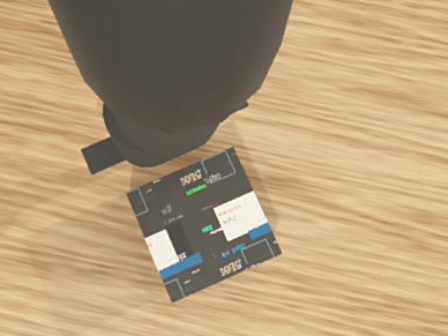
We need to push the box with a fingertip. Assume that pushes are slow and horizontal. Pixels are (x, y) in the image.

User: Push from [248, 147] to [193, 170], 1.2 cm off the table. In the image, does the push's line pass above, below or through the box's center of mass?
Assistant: Above it

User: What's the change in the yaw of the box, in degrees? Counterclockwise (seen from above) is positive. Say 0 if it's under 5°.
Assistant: 31
